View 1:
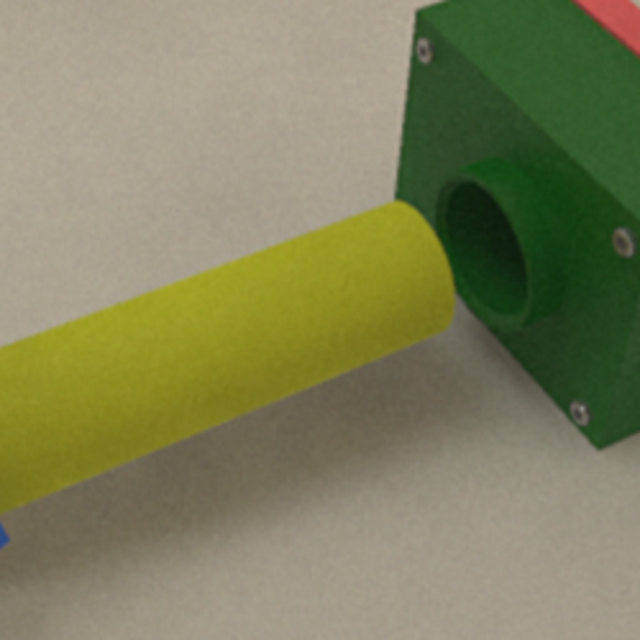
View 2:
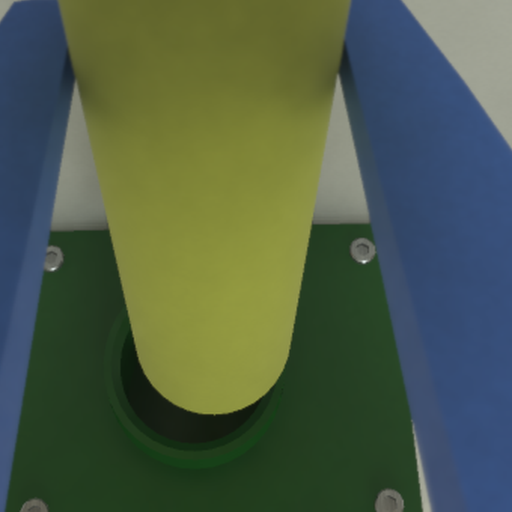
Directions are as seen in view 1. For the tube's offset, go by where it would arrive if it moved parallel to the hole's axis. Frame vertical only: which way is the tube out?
Toward the top
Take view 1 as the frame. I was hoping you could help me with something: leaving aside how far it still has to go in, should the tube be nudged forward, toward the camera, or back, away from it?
forward
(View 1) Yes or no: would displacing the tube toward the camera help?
Yes
